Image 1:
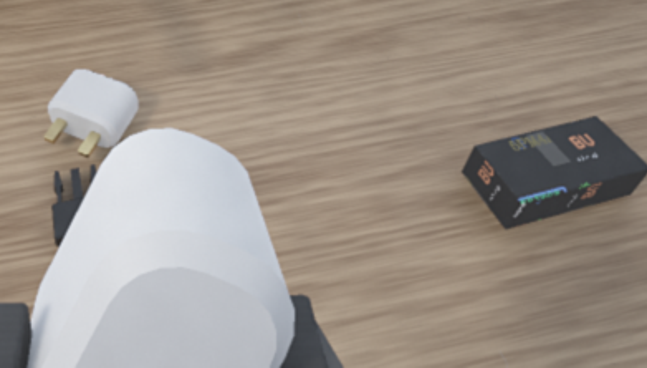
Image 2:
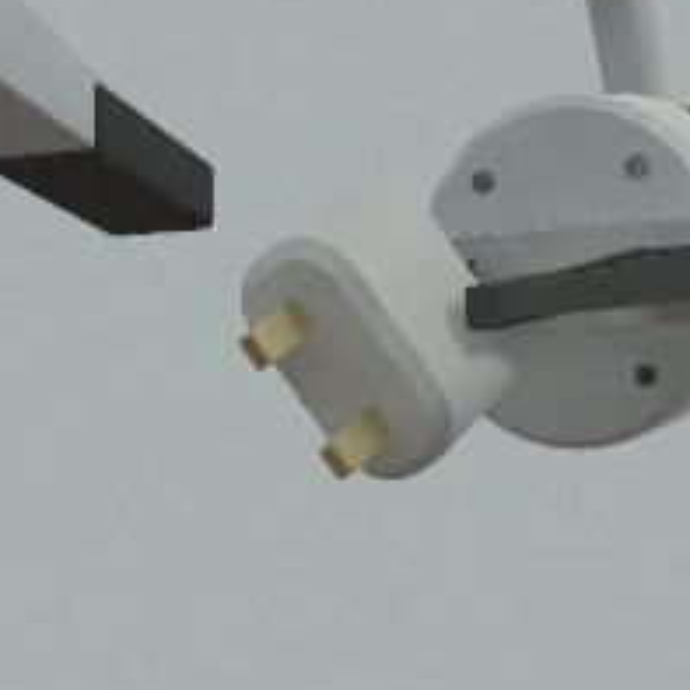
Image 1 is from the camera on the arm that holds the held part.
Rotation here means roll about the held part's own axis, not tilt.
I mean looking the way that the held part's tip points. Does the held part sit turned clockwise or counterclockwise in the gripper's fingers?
Clockwise

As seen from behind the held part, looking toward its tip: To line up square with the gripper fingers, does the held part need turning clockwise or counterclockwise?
Counterclockwise

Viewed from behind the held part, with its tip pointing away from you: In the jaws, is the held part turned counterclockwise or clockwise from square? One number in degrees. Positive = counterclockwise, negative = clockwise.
-26.7

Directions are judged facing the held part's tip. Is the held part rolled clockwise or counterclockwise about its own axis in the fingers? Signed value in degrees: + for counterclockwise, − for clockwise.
26.7
